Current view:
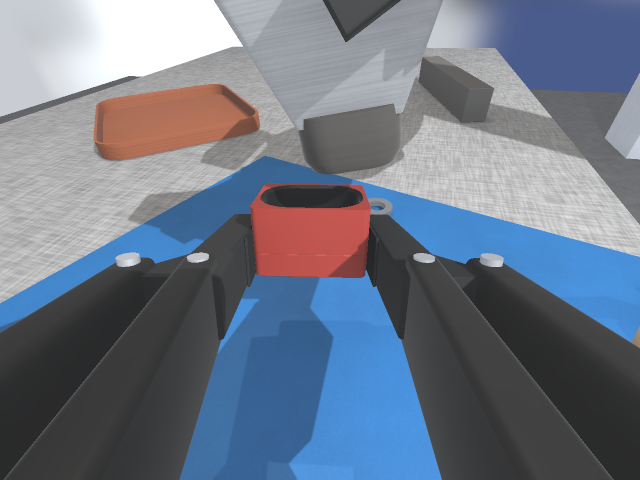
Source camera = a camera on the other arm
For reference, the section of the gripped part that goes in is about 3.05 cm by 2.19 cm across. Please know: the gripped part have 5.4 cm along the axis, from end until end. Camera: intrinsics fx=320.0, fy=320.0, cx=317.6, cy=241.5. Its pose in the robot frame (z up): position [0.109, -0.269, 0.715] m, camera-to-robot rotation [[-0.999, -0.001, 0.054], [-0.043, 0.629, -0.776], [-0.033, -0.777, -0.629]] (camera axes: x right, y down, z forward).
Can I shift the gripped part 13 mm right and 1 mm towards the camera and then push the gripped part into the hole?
No. That move goes the wrong way. Swing the gripped part's back end 10° right and 13° away from the camera, pivoting on its leading end. Move the gripped part 13 mm left and 1 mm towards the camera. Then push it straight in.
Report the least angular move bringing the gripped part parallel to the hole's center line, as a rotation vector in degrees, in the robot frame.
[13, -9, -2]
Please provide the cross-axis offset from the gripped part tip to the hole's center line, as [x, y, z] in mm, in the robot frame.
[13.0, 0.7, 0.5]
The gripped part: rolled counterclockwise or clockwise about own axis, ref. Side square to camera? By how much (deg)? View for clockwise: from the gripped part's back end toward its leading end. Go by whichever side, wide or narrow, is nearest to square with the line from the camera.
1° counterclockwise
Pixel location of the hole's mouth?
(312, 195)
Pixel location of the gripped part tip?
(352, 157)
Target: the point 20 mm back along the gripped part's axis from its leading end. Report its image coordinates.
(344, 92)
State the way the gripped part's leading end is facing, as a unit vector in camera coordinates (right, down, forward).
[0.17, 0.78, 0.61]
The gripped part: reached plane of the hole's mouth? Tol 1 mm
No
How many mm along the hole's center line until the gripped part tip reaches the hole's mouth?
12 mm
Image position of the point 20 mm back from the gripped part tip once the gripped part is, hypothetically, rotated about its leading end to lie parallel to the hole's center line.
(355, 89)
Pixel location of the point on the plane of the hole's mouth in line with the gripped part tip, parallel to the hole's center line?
(350, 195)
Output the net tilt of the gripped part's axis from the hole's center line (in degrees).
16
